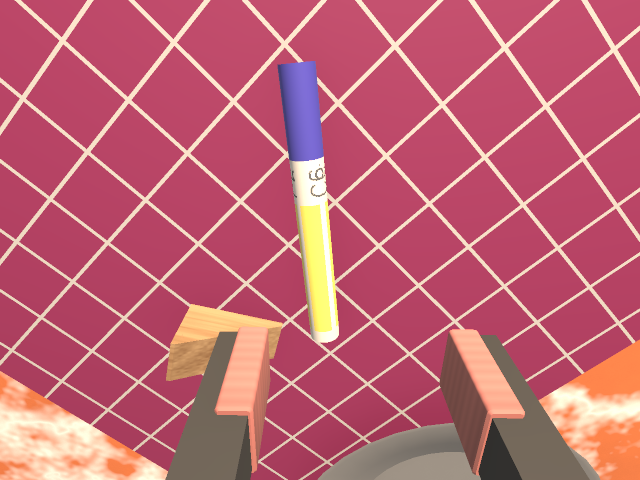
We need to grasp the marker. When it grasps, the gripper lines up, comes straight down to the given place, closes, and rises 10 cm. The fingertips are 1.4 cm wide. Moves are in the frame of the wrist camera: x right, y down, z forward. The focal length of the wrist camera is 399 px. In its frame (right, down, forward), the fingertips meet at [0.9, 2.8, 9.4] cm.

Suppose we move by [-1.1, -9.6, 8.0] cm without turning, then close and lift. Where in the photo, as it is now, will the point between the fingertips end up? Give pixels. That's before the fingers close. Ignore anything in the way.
[315, 82]

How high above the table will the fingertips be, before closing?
0.5 cm

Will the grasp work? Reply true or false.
true

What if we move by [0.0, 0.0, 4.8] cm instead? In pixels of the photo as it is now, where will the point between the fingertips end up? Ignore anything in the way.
[344, 317]

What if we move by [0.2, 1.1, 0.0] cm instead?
[365, 404]

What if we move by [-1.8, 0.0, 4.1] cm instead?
[291, 321]

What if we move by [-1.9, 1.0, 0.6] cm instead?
[276, 387]

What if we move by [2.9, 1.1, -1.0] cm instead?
[500, 424]

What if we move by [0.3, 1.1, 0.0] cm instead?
[368, 402]

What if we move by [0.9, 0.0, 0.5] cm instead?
[391, 351]

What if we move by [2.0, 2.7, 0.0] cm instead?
[440, 469]
